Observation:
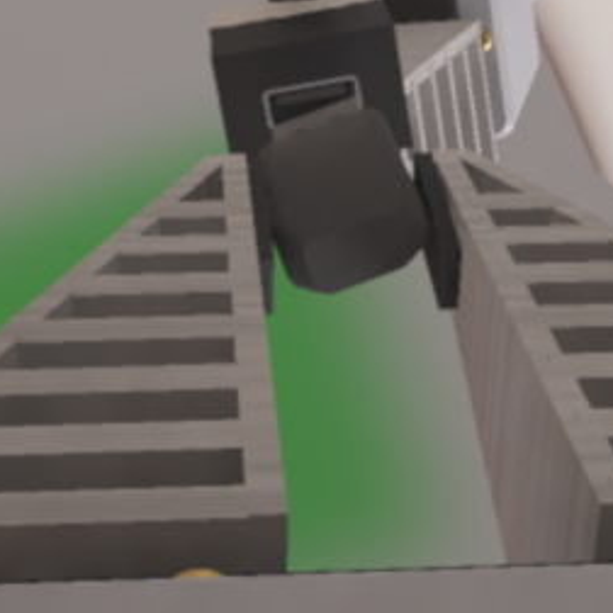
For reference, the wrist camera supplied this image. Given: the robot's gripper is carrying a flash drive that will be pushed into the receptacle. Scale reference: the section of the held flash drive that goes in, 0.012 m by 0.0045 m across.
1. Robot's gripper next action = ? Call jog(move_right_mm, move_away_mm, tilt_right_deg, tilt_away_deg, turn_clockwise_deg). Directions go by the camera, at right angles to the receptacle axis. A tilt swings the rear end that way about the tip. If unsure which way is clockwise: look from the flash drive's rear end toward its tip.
jog(0.0, 0.1, -1, 2, 10)

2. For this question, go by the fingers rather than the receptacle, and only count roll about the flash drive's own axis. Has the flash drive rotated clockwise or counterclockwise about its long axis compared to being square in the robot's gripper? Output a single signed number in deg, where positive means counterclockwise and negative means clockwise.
20.0
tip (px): (318, 126)
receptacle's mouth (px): (313, 102)
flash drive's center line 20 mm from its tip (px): (336, 183)
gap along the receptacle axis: 0.93 cm
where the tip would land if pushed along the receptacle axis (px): (313, 101)
